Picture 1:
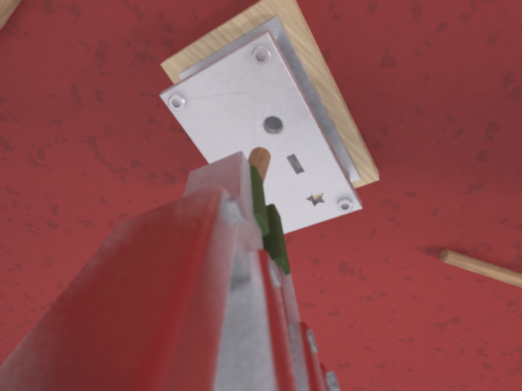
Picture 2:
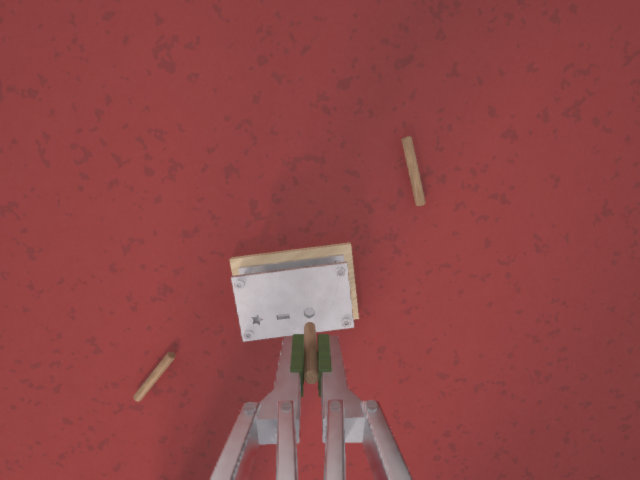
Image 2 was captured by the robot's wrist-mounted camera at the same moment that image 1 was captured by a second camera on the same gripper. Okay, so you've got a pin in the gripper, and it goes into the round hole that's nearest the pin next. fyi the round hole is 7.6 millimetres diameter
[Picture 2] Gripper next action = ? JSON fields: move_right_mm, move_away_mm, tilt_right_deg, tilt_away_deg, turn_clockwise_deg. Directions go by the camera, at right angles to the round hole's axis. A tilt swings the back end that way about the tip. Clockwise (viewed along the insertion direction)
{"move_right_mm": -0.3, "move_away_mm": 0.9, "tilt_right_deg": -1, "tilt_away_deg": 0, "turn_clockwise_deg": 0}
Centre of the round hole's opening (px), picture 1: [272, 126]
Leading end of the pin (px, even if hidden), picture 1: [260, 155]
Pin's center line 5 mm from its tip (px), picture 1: [258, 162]
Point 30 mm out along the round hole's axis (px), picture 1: [259, 167]
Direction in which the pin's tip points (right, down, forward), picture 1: [0.17, -0.57, 0.80]
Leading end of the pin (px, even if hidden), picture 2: [309, 326]
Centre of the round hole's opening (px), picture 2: [309, 313]
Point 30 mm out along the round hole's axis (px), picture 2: [309, 333]
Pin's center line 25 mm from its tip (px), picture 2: [310, 347]
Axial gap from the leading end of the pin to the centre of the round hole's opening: 21.9 mm
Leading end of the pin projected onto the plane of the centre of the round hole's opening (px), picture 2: [309, 312]
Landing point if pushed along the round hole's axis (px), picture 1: [270, 126]
